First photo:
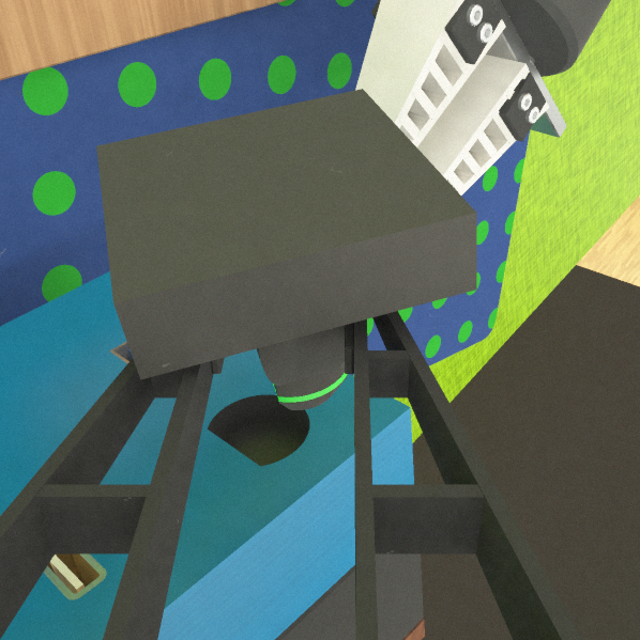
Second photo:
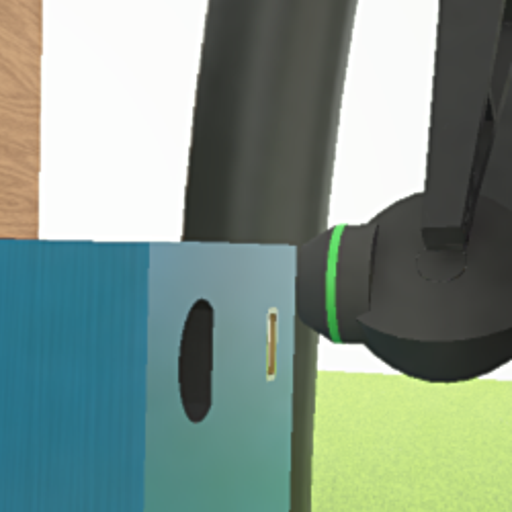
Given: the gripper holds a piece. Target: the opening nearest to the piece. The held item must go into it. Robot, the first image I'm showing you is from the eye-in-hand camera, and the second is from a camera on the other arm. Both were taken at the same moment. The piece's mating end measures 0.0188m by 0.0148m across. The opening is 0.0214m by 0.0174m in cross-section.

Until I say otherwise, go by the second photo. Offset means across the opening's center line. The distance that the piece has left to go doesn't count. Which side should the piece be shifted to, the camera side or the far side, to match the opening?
The far side, 3 mm.
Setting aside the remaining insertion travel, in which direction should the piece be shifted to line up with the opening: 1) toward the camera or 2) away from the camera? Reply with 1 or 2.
2
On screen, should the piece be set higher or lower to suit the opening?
lower
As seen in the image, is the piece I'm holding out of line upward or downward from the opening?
upward
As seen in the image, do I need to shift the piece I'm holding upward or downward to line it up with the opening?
downward
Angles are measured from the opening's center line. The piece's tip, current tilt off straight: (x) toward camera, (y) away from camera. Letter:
x
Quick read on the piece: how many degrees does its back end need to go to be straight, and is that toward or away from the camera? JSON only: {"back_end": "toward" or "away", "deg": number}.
{"back_end": "toward", "deg": 2}
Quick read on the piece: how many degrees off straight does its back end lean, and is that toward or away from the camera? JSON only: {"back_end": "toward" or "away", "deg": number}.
{"back_end": "away", "deg": 2}
